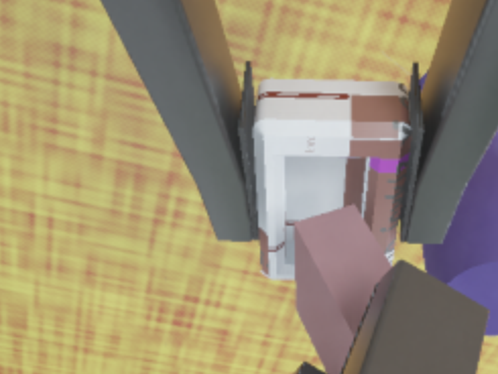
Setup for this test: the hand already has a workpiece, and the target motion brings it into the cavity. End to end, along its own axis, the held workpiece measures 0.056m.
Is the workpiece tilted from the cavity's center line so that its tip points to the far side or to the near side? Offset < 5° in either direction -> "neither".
neither

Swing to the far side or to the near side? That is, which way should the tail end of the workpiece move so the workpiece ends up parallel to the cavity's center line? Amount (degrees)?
1° to the near side

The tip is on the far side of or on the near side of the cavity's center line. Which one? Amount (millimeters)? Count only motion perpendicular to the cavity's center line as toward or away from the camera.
5.9 mm to the far side

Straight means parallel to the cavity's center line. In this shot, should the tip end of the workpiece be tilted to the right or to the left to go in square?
It should be tilted to the right.

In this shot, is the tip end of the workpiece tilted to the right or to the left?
It's tilted to the left.

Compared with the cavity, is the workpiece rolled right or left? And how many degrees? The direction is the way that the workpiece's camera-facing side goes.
1° left

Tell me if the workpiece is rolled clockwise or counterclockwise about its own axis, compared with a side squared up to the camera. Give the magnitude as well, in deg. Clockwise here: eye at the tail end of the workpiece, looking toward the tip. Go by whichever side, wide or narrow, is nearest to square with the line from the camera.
18° clockwise

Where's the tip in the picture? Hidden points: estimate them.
(322, 259)

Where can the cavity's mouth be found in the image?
(323, 221)

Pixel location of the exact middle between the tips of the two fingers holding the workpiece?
(376, 348)

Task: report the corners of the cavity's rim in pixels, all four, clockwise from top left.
(282, 161), (370, 164), (358, 272), (284, 270)

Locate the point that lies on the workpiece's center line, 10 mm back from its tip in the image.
(340, 291)

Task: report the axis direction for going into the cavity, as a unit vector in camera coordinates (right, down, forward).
[0.03, -0.76, 0.65]

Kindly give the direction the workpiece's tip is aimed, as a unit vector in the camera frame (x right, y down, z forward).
[-0.37, -0.71, 0.60]

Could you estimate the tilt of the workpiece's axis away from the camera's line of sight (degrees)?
55

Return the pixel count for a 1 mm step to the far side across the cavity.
2.9

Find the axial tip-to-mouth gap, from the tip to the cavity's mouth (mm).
6.4

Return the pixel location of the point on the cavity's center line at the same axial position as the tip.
(323, 242)

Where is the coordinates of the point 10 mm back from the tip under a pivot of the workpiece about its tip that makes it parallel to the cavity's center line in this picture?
(322, 293)

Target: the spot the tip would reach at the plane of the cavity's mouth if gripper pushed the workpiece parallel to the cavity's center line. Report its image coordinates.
(323, 238)

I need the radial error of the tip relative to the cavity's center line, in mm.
5.9
